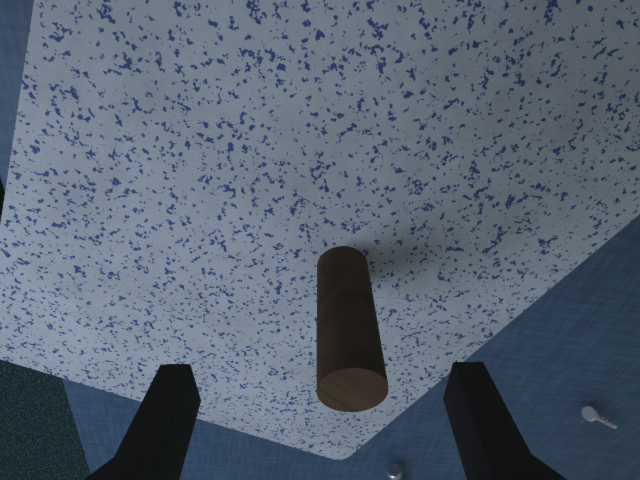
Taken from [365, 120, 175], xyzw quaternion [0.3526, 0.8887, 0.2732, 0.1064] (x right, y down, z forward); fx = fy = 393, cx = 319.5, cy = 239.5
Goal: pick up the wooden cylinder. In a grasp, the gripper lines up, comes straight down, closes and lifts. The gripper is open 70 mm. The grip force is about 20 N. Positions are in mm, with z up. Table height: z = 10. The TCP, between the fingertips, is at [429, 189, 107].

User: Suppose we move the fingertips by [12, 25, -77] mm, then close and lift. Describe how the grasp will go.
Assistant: It's held firmly, and lifts cleanly.

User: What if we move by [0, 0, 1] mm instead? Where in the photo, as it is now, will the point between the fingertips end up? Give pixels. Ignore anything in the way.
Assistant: [321, 386]

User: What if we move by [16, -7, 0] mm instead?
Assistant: [263, 395]
